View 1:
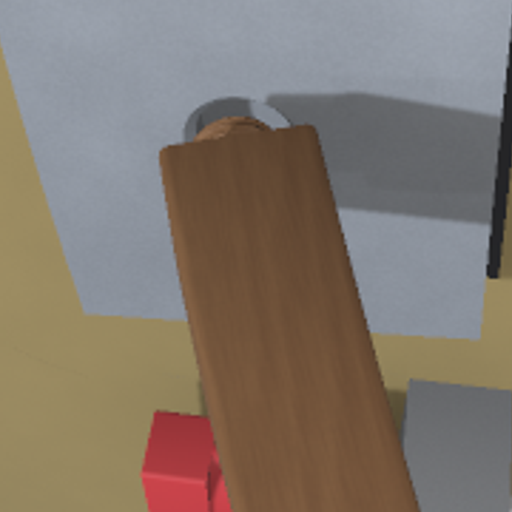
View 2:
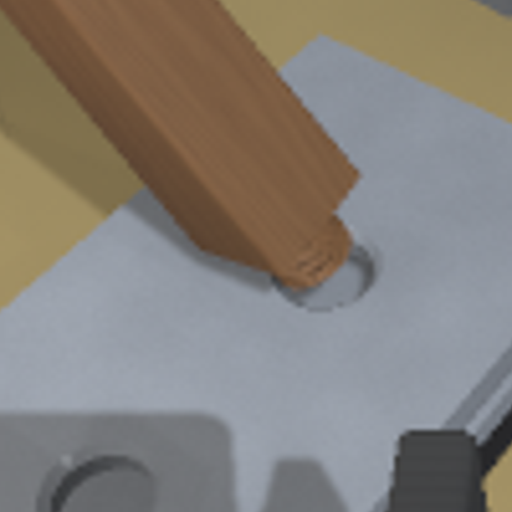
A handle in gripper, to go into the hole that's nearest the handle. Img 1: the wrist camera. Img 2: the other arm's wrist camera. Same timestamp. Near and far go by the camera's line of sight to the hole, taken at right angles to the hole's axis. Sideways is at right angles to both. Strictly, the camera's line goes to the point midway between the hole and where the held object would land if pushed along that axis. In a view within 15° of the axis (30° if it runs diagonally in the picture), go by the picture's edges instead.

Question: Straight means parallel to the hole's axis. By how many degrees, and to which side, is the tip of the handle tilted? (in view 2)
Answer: 20° to the right

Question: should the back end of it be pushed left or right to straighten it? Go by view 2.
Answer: right

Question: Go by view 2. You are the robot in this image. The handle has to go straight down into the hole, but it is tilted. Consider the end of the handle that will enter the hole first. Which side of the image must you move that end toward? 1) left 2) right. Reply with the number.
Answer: 1

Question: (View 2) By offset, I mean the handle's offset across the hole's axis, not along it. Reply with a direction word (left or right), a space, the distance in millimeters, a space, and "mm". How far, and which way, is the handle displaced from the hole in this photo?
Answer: left 1.5 mm

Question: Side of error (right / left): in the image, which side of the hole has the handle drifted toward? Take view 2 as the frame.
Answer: Left

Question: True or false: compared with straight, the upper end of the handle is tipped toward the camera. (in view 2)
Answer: False

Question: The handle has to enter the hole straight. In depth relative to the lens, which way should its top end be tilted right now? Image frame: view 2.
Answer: Toward the lens

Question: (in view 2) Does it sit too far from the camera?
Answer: No.

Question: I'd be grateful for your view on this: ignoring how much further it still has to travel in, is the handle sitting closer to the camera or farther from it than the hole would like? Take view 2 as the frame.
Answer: closer

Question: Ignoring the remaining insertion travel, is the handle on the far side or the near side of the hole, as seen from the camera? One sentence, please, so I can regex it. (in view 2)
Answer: It is on the near side.
